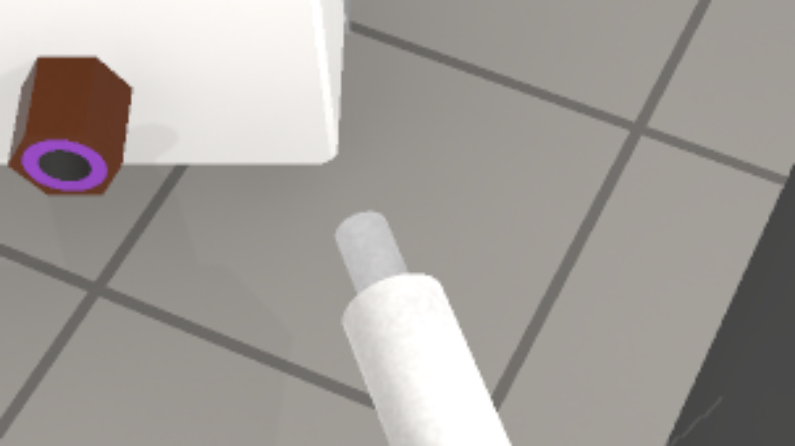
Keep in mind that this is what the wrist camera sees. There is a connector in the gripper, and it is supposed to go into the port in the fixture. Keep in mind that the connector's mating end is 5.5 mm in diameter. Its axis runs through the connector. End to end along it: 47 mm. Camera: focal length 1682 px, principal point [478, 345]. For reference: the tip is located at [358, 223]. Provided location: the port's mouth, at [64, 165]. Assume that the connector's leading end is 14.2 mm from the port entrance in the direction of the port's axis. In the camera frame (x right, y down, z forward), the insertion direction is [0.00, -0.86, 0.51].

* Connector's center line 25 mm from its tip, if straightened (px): [348, 441]

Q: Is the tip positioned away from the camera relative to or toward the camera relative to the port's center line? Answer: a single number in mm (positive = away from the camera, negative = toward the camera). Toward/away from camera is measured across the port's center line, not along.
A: -15.5
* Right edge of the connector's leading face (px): [376, 220]
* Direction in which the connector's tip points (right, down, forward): [-0.35, -0.79, 0.51]

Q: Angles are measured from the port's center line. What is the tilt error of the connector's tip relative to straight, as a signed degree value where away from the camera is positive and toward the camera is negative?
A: +6°

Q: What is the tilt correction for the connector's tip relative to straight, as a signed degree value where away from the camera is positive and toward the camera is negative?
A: -6°
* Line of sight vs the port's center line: 54°

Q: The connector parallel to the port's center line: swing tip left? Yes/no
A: No

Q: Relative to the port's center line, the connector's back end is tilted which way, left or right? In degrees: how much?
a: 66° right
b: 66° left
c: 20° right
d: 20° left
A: c
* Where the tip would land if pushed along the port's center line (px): [363, 113]
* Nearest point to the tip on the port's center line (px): [47, 272]
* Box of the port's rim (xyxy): [38, 149, 91, 181]
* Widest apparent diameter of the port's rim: 54 px
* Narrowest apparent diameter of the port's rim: 30 px
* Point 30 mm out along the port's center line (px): [27, 402]
